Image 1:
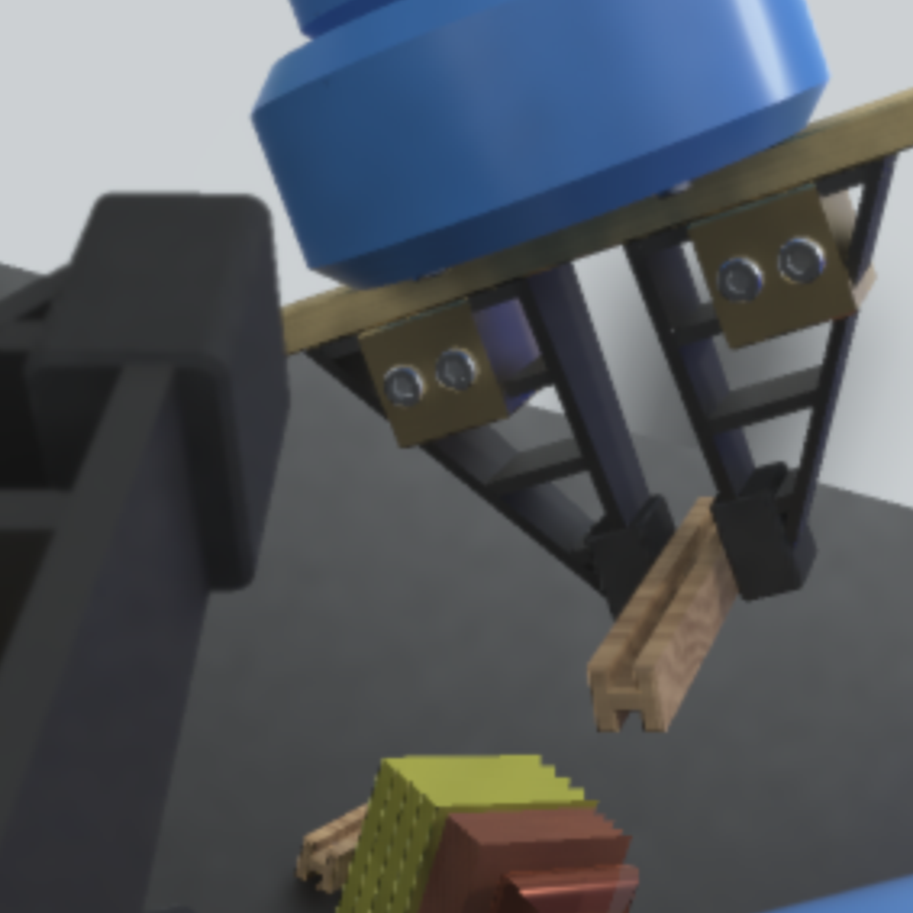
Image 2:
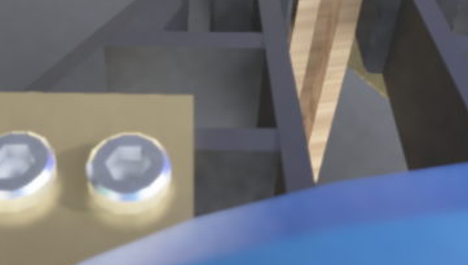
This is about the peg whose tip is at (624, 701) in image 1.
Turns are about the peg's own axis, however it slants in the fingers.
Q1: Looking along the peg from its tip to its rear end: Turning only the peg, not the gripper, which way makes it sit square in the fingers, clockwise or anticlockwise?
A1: Anticlockwise
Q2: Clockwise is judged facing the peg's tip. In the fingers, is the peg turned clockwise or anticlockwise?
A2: Clockwise
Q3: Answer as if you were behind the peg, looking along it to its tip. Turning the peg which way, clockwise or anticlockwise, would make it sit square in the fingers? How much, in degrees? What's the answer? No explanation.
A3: 12° clockwise
